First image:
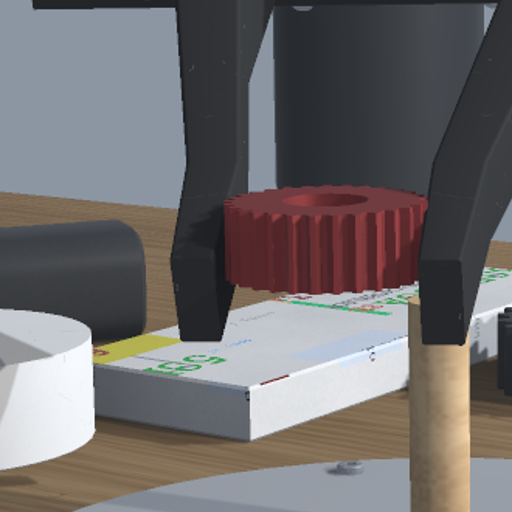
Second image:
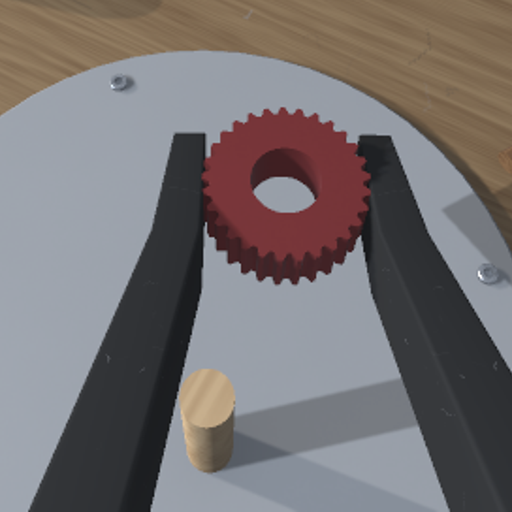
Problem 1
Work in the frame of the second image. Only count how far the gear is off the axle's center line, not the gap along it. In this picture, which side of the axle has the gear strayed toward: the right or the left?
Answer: It has strayed toward the right.
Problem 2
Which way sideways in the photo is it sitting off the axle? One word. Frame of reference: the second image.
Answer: right
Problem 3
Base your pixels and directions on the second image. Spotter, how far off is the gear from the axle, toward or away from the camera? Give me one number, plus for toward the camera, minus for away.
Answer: -30.2 mm
